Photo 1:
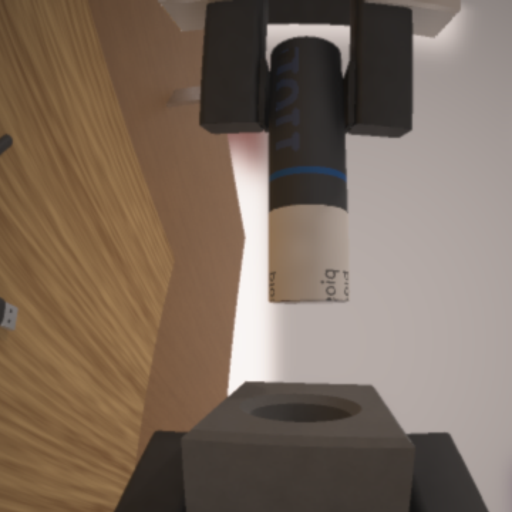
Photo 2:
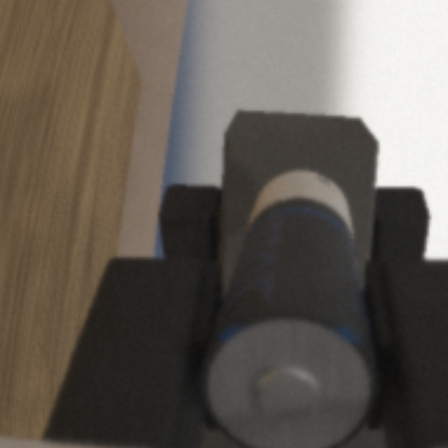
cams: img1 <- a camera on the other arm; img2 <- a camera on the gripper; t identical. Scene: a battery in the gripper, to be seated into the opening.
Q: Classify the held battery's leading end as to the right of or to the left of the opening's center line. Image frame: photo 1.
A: Right

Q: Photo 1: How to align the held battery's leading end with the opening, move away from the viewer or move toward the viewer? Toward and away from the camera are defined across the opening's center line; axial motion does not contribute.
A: Toward

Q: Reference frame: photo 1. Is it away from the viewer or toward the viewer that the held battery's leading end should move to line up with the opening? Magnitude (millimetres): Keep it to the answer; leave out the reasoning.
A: 14.9 mm toward

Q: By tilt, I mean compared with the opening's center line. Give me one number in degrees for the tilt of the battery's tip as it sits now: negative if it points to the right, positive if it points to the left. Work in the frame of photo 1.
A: -2°

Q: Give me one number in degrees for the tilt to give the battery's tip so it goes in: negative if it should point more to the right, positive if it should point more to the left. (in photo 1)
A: +2°
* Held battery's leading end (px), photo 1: (309, 302)
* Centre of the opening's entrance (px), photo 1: (300, 405)
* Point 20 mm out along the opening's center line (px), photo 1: (303, 300)
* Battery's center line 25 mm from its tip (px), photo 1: (307, 195)
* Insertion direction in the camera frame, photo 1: [-0.03, 1.00, 0.07]
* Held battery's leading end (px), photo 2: (301, 216)
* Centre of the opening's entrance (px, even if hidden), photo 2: (293, 253)
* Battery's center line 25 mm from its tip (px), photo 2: (298, 260)
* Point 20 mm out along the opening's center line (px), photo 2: (293, 287)
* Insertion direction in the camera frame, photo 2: [-0.03, -0.14, 0.99]
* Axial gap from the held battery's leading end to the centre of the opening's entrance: 20.0 mm
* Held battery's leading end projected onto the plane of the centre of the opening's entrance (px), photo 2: (299, 190)
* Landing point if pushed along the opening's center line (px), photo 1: (306, 391)

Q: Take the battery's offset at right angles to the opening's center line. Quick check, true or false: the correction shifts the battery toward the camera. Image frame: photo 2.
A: False

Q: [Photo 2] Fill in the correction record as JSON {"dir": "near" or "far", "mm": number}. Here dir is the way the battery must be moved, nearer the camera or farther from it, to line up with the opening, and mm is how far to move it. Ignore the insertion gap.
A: {"dir": "far", "mm": 14.8}
